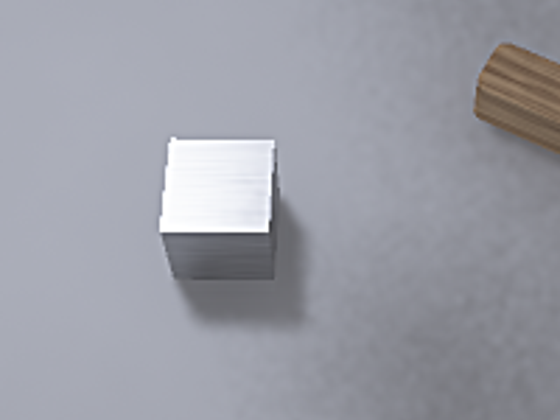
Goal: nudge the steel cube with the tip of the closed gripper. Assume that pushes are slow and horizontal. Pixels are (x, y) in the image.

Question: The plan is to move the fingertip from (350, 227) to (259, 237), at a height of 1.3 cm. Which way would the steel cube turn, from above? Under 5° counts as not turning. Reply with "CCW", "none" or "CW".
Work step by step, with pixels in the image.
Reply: In the image, it goes mostly left.
The center of mass is at (223, 210). Projected to the push's height, it's at (224, 214).
The push's line passes below the center of mass.
Pushing left, below the center of mass, turns it clockwise.
Answer: CW
